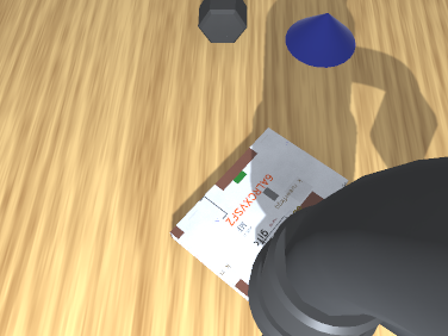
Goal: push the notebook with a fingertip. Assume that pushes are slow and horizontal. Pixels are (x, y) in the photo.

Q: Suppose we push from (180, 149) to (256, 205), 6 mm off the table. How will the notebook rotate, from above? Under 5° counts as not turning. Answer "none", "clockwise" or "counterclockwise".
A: none
